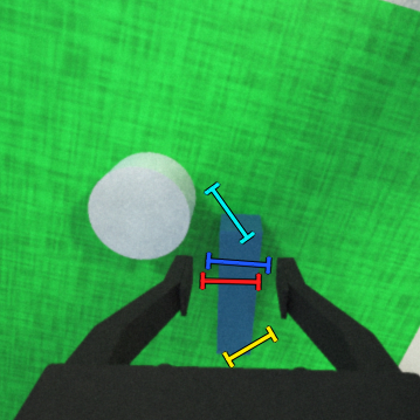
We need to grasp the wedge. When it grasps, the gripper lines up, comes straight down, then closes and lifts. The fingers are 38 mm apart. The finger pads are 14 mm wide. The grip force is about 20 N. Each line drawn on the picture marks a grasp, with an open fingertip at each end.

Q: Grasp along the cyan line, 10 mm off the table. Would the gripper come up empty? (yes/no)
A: yes
